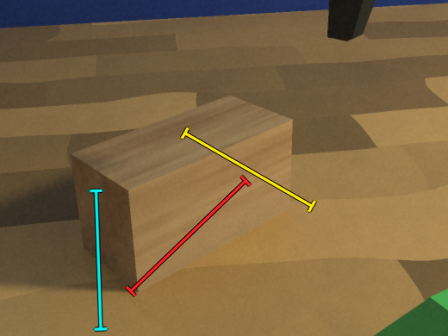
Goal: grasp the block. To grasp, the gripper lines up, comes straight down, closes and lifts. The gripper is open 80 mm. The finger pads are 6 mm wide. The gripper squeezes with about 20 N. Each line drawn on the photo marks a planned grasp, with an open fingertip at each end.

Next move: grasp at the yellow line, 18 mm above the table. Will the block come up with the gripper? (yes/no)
yes
